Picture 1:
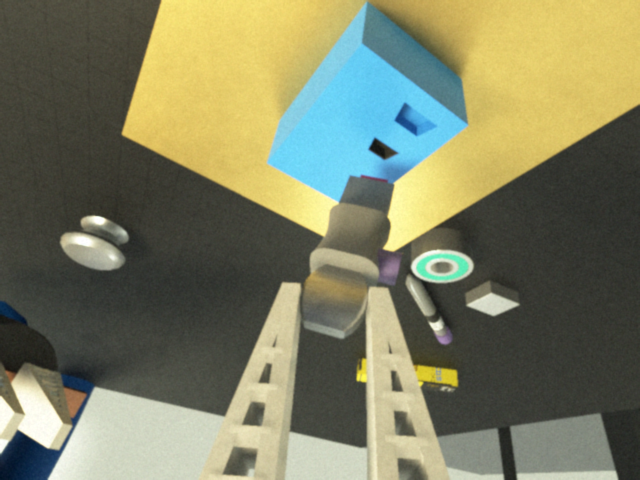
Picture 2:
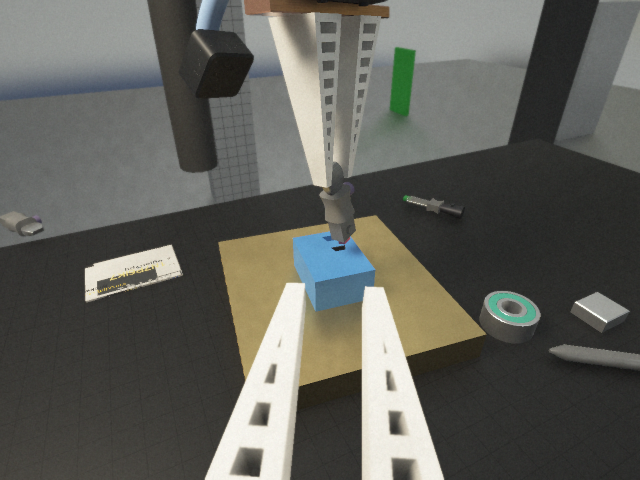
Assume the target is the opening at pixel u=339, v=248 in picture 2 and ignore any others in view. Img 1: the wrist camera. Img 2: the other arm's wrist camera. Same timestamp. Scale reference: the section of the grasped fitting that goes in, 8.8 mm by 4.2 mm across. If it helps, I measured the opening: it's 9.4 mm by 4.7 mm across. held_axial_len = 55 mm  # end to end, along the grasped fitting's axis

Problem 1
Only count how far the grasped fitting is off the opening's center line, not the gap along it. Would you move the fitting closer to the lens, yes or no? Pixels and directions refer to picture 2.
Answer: No
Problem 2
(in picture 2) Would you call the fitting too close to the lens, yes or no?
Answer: Yes
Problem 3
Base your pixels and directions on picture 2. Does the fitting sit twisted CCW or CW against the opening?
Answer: It sits twisted 34° CCW.
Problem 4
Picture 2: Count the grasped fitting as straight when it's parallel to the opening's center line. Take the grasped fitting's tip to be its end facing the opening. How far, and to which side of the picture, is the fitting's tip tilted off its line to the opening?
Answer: 11° to the right
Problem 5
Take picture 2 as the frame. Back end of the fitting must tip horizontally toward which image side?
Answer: Right
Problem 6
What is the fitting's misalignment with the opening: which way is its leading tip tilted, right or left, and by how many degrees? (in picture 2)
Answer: Right, 11 degrees
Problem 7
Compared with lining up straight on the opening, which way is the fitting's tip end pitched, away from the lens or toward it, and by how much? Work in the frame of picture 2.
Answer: Away from the lens, 5°
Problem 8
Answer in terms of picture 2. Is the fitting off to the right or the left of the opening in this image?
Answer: The right
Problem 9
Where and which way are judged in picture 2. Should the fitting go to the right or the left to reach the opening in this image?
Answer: The left
